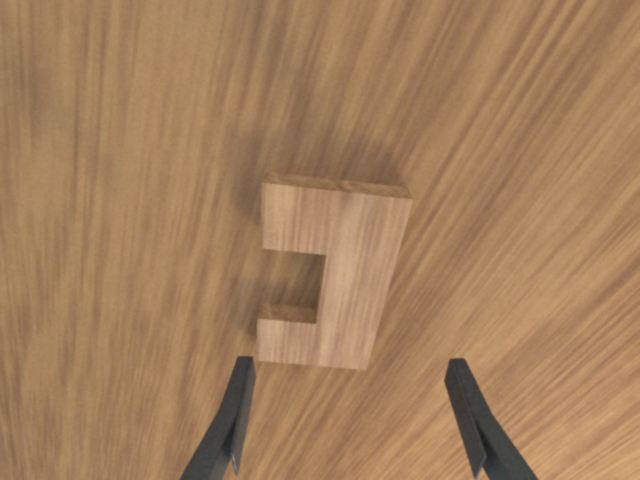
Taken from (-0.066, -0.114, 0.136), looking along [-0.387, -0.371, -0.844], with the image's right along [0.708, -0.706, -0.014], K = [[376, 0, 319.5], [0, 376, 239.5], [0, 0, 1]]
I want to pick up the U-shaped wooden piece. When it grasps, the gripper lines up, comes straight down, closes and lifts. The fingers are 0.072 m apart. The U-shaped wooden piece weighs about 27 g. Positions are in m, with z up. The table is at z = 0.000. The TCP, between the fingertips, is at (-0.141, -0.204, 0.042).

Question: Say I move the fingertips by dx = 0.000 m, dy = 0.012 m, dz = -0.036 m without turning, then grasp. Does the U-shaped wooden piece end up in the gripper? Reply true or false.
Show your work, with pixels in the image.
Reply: Open fingertips: (245, 288) and (407, 289)
Their height above the table: 0.006 m
Way in: clear.
The fingers overlap it by 0.004 m from their tips.
Width at the pads: 0.029 m
Once gripped, the pads press on it head-on.
Weight: about 27 g
Center of mass: (330, 284), 0.010 m horizontally from the middle of where it's gripped
The pads can hold that.
Answer: true

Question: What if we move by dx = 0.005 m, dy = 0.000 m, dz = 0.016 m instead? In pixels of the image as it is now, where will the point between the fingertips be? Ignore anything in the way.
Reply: (363, 402)

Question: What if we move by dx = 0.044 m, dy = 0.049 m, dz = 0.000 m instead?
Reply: (348, 213)

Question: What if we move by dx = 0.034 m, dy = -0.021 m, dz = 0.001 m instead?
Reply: (459, 354)
